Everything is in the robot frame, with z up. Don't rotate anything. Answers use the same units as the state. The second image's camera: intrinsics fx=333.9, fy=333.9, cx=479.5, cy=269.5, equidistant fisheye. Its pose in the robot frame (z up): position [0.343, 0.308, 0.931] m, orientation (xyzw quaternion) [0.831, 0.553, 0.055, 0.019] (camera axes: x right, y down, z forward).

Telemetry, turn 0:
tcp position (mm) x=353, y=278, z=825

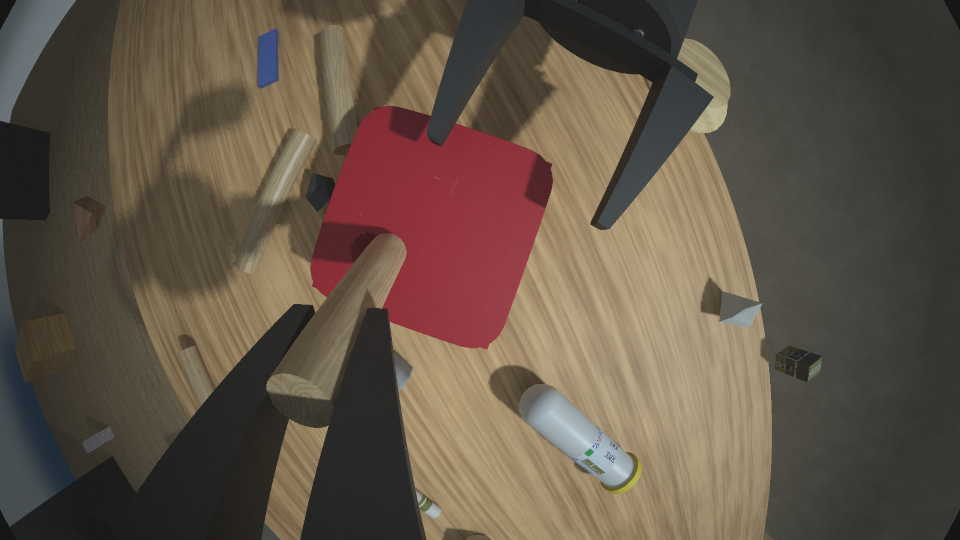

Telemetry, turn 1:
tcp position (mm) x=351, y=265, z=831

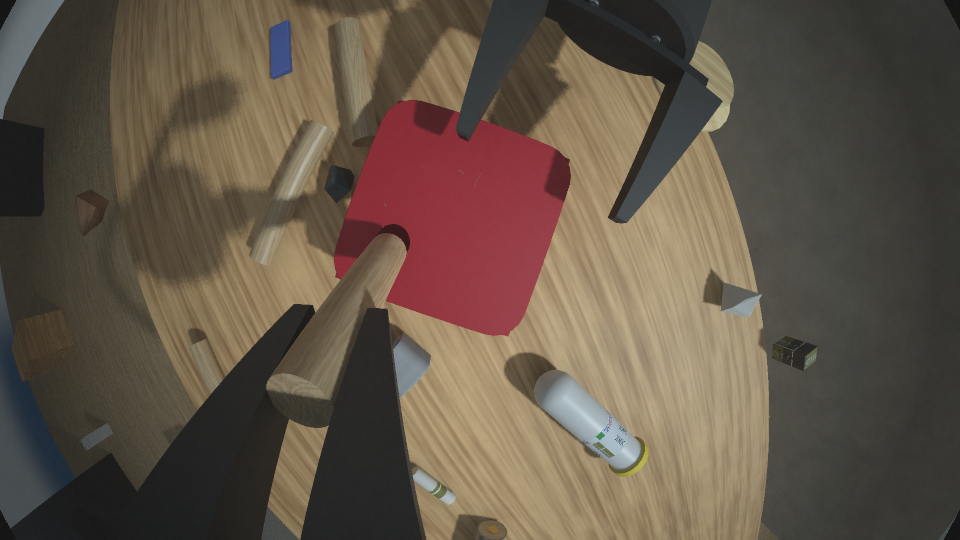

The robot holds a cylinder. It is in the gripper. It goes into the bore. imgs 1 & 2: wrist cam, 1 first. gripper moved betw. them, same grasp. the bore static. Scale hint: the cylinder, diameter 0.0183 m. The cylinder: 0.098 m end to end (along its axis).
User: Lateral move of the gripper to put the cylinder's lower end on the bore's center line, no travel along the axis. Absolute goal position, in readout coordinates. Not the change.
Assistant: x=347, y=267, z=831
